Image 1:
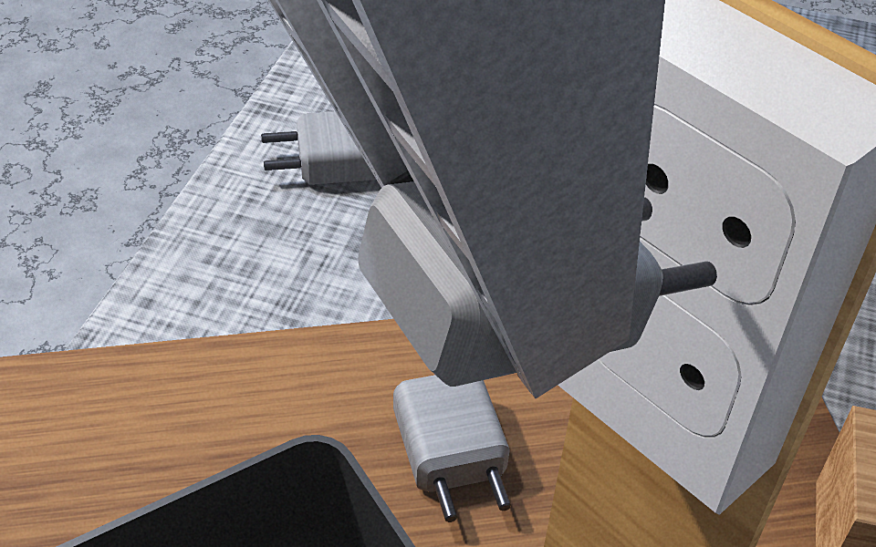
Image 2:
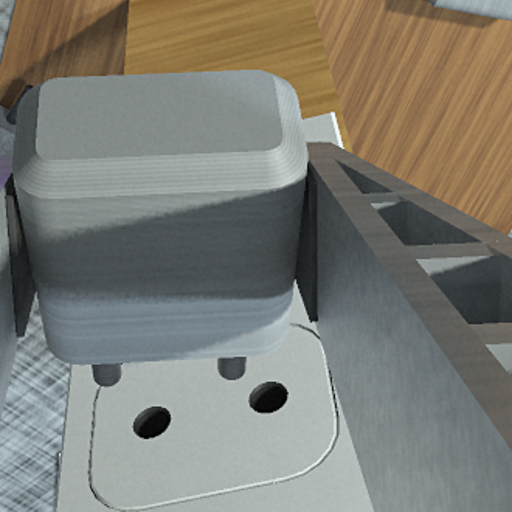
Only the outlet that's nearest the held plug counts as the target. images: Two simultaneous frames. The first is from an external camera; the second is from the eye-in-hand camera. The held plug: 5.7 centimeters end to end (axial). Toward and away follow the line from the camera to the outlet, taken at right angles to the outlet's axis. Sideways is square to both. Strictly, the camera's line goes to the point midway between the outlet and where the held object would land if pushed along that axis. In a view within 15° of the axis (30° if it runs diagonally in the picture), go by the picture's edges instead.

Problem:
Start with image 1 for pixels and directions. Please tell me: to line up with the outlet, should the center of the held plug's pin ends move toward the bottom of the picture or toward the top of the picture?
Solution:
Up

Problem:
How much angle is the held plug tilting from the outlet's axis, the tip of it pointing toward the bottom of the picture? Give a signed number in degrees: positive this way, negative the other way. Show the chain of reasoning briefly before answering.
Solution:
Tip at [677, 240]
50 mm back along its center line: [438, 280]
If it were straight, that would be at [476, 383]
The difference has a component of 106.1 px toward the top of the picture
At about 6.36 px/mm, that's 106.1 / 6.36 = 16.7 mm
Its rear end leans asin(16.7 / 50) = 20° that way, so its tip points toward the bottom of the picture
Answer: +20

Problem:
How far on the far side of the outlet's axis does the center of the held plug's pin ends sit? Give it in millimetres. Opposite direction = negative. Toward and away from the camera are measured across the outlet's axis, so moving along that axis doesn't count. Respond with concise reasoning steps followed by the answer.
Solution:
Image 1: tip at [677, 240], outlet at [695, 205]
Image 2: tip at [169, 372], outlet at [209, 409]
Let g be the gap along the axis, d the offset away from image 1's camera, and s the offset downward in image 1
s ≈ 3.3 mm
In image 1 it looks 6.1 mm out along the axis: 0.75 g + 0.67 d - 0.01 s = 6.1
In image 2 it looks -3.5 mm across the axis (right is positive): 0.69 d - 0.72 s = -3.5
Solving: g = 9.6 mm, d = -1.6 mm
Answer: -1.6
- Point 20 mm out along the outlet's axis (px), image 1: [623, 254]
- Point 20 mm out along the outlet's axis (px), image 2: [173, 320]
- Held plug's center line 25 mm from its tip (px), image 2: [165, 276]
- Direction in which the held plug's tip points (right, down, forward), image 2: [0.00, 0.70, 0.71]
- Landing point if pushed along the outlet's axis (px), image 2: [187, 414]
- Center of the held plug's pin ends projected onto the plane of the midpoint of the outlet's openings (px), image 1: [710, 216]

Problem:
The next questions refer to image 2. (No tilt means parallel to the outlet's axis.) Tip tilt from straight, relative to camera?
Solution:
17° away from the camera.

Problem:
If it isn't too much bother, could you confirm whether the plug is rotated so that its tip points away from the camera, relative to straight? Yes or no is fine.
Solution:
Yes
